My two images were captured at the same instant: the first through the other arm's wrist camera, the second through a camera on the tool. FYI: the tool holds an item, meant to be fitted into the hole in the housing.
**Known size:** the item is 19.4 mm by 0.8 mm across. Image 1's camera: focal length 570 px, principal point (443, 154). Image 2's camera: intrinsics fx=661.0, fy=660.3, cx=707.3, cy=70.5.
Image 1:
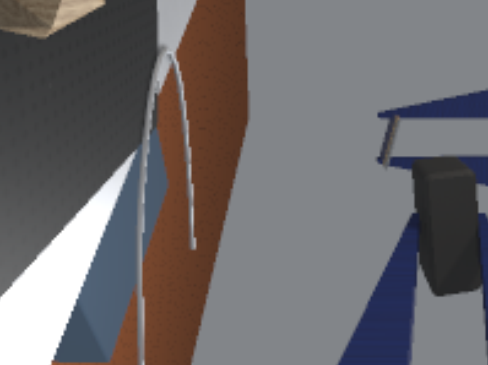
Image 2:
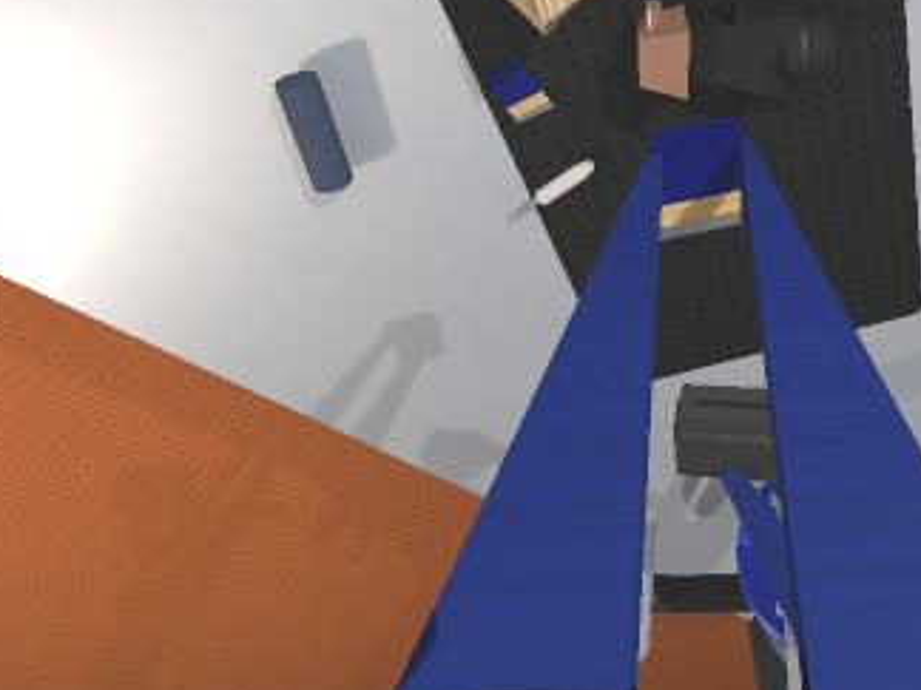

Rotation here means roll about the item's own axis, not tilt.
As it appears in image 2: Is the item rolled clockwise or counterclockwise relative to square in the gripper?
Counterclockwise

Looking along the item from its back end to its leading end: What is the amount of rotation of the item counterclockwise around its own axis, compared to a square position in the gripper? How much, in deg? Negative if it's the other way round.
14

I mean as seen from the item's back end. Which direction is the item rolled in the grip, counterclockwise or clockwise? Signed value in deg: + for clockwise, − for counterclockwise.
-14

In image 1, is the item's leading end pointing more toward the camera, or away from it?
Toward

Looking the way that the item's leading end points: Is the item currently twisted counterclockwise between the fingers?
Yes
